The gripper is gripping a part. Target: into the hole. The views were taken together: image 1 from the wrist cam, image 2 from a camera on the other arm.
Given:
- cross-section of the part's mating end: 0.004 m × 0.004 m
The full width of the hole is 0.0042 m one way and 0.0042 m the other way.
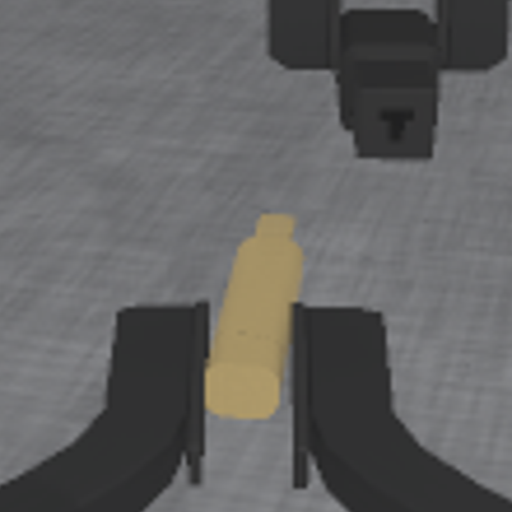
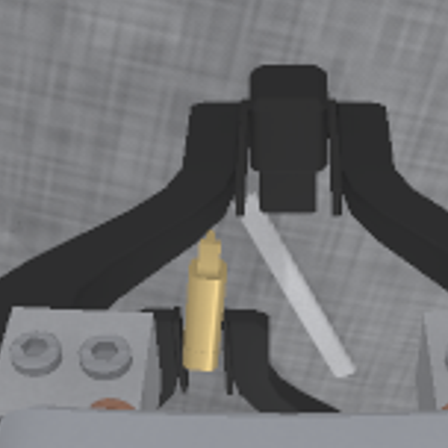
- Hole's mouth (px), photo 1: (396, 125)
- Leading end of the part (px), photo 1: (277, 229)
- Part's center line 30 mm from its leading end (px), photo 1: (246, 367)
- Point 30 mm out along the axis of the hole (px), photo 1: (417, 249)
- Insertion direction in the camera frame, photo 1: [0.02, -0.43, 0.90]
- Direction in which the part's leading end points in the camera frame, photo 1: [0.13, -0.39, 0.91]
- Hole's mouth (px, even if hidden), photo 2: (288, 196)
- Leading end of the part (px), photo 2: (211, 237)
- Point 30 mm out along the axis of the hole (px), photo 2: (288, 314)
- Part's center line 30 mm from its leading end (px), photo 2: (201, 345)
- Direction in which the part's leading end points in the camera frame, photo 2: [0.11, -0.89, -0.44]
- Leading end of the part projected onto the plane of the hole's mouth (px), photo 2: (207, 174)
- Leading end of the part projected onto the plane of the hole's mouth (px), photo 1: (276, 168)
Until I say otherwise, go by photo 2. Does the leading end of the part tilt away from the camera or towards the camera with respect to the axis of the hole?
Away
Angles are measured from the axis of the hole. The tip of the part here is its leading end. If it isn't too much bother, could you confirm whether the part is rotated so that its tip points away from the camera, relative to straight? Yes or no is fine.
Yes
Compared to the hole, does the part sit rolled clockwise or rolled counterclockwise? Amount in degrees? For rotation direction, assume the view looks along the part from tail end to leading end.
Unclear from this view: probably between 31° clockwise and 6° counterclockwise. A closer look or another angle would help.
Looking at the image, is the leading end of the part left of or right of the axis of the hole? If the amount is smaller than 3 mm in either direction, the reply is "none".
Left
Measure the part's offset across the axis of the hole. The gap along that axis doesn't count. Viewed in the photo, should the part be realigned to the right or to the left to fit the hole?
Right
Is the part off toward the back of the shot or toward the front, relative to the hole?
Toward the back
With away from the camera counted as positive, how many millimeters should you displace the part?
-6.7 mm
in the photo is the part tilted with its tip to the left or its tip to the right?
right
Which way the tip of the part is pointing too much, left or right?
It points too much to the right.
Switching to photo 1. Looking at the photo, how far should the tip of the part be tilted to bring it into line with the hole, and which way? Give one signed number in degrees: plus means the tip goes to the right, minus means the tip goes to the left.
-6°
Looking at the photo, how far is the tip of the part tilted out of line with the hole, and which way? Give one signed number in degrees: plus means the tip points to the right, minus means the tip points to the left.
6°
